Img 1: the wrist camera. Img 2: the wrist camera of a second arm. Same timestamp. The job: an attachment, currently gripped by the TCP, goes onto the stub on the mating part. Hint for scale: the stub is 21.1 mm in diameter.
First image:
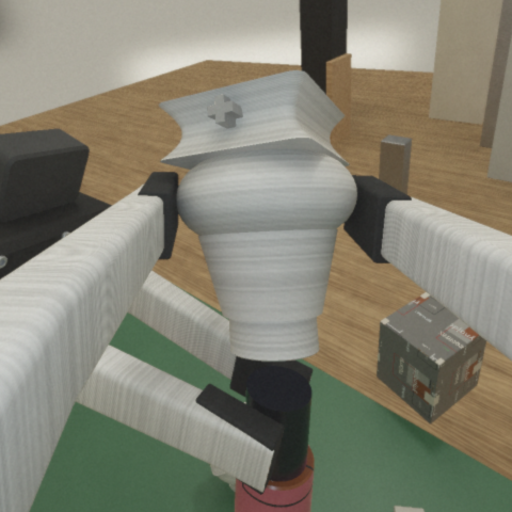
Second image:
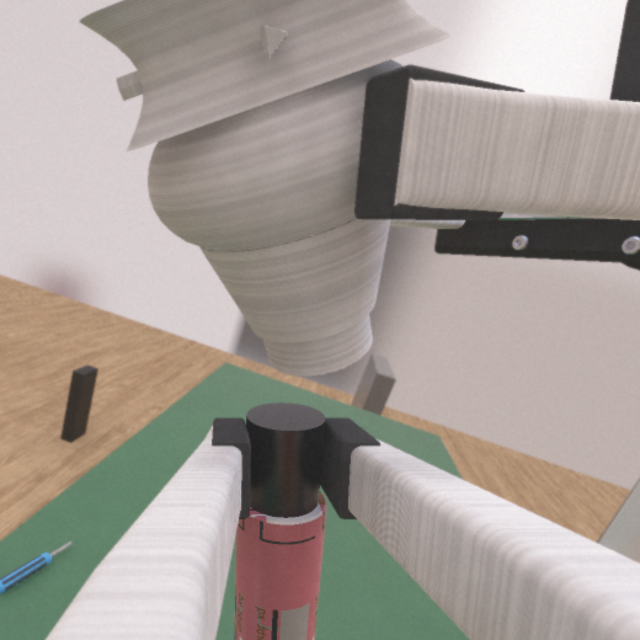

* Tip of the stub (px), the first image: (278, 387)
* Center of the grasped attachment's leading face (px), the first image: (274, 349)
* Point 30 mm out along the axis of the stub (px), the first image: (283, 302)
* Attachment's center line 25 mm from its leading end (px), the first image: (268, 264)
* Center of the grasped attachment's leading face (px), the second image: (319, 348)
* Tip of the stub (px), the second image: (285, 415)
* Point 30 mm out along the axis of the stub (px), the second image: (291, 302)
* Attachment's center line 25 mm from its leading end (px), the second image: (299, 253)
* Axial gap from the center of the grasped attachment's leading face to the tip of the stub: 18 mm
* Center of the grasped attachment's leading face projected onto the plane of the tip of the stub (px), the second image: (314, 415)
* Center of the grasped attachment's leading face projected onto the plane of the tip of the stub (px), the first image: (271, 402)
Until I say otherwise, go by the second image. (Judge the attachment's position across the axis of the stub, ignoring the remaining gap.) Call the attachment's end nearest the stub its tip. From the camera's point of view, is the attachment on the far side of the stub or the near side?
The far side
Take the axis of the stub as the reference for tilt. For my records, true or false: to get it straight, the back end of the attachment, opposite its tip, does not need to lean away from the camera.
False
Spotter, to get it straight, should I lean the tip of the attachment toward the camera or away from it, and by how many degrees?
Toward the camera, 17°
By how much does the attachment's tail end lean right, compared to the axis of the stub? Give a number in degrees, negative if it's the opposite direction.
-14
